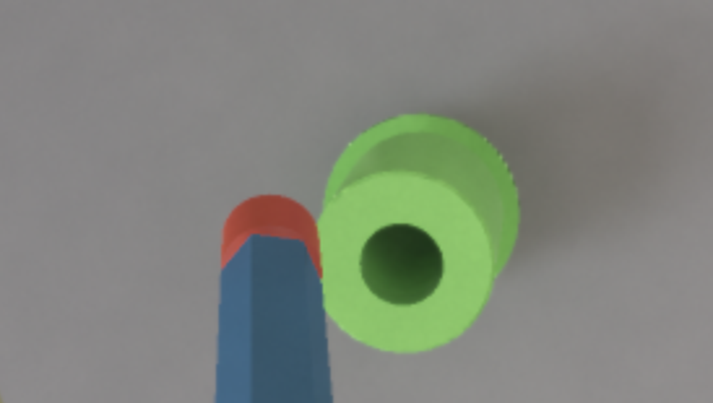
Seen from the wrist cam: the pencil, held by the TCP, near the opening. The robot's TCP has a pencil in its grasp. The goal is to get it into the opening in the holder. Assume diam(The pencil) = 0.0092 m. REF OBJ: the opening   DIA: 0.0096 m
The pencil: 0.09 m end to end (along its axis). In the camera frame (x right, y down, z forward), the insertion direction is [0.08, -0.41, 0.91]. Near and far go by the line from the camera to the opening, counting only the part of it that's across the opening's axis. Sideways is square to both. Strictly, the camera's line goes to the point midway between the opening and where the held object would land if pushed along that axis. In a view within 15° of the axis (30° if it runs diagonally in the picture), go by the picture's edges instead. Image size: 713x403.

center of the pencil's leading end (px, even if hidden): x=270, y=235
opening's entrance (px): x=401, y=264
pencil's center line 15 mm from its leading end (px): x=272, y=308
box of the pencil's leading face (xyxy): [233, 200, 308, 269]
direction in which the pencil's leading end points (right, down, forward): [-0.11, -0.57, 0.82]
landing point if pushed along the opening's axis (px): x=313, y=179
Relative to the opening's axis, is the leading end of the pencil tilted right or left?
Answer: left
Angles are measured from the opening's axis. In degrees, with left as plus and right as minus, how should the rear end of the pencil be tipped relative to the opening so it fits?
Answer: +14°
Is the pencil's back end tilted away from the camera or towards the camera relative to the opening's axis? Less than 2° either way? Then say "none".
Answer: away
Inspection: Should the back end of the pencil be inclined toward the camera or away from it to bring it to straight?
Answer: The back end should be inclined 4° toward the camera.
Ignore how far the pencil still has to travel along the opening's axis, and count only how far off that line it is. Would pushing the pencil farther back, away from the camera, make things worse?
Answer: No
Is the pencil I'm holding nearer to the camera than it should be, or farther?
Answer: It's nearer than it should be.
